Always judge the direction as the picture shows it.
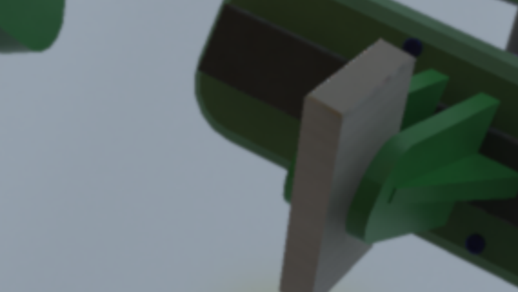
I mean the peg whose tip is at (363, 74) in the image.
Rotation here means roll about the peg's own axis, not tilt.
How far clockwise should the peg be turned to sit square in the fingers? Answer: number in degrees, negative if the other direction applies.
-6
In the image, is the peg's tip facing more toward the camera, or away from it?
toward
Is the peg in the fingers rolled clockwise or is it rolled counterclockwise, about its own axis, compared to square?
clockwise
